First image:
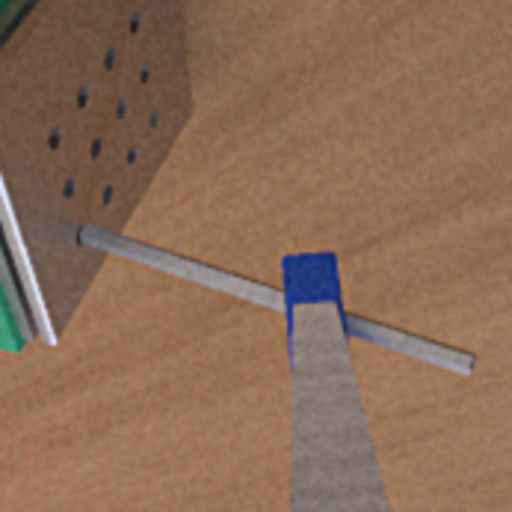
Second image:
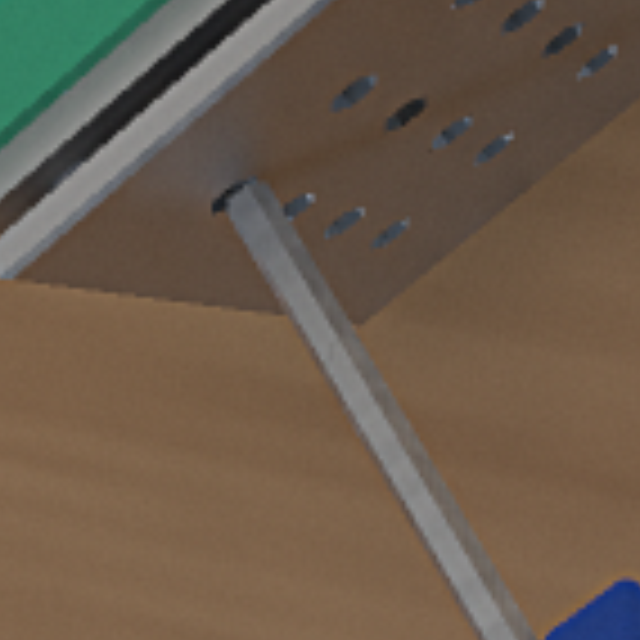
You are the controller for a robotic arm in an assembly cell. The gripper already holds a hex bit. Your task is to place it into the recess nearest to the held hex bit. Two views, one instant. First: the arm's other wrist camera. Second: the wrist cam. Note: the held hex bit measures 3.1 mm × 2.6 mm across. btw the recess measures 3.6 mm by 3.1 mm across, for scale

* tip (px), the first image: (83, 232)
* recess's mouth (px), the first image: (81, 236)
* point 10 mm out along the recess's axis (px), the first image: (142, 248)
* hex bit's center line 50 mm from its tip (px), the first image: (406, 342)
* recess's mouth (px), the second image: (234, 195)
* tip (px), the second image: (245, 194)
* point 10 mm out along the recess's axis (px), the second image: (330, 330)
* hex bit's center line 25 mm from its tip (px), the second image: (454, 549)
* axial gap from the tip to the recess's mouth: 0.3 mm
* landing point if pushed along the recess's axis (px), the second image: (242, 190)
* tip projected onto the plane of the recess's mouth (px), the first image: (82, 232)

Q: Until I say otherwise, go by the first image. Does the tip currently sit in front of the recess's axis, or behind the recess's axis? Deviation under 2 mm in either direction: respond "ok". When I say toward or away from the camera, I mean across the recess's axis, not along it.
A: ok

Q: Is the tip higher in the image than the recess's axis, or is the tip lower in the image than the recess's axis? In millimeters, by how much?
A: higher, 0.6 mm

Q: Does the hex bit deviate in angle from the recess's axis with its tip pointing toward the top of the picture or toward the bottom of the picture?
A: up

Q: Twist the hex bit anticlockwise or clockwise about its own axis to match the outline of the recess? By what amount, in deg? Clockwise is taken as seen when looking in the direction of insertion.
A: Hard to tell from this view: somewhere between 20° clockwise and 13° anticlockwise. I'd look again from closer, or from another side.

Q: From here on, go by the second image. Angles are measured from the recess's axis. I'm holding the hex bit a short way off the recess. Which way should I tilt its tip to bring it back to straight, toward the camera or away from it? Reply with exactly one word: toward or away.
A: toward

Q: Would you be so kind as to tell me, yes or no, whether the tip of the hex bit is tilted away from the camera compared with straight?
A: Yes
